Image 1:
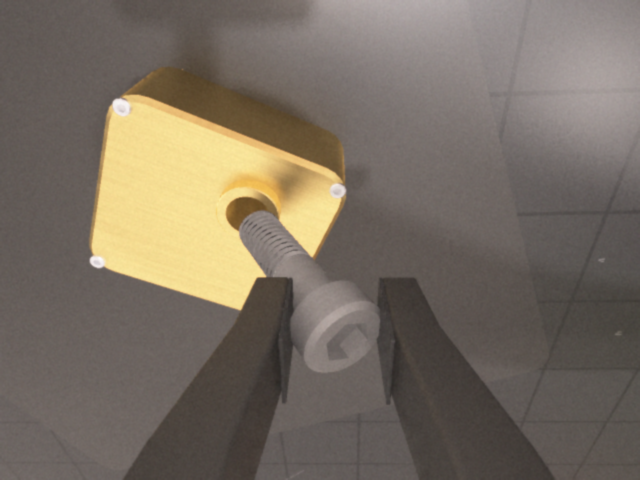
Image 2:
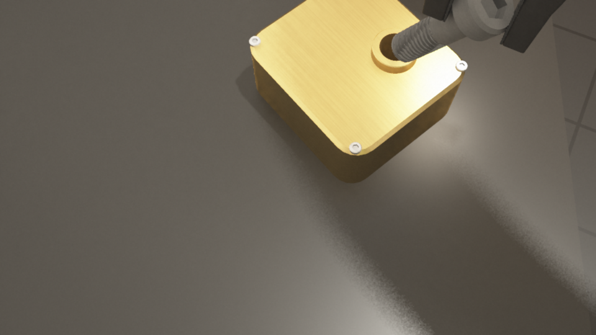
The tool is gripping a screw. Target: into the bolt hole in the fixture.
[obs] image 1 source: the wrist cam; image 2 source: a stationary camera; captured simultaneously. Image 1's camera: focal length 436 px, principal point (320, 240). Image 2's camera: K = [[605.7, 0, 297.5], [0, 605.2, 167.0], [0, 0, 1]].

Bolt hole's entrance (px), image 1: (247, 215)
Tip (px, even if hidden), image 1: (258, 228)
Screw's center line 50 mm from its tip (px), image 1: (325, 313)
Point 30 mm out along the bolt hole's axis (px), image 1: (232, 265)
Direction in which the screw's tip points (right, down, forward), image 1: [-0.49, -0.51, 0.71]
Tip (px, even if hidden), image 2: (403, 47)
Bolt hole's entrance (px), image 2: (395, 46)
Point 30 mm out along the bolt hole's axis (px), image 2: (404, 10)
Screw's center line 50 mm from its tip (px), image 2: (473, 13)
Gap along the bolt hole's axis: 0.0053 m
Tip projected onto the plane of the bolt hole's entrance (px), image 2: (402, 53)
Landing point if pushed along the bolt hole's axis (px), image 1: (260, 220)

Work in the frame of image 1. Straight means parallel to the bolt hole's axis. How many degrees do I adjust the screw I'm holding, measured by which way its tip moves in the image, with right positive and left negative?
29°

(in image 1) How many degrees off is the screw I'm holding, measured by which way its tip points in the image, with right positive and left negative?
-29°

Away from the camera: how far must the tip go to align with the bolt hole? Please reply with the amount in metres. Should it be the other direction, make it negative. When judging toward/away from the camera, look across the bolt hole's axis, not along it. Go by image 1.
-0.0006
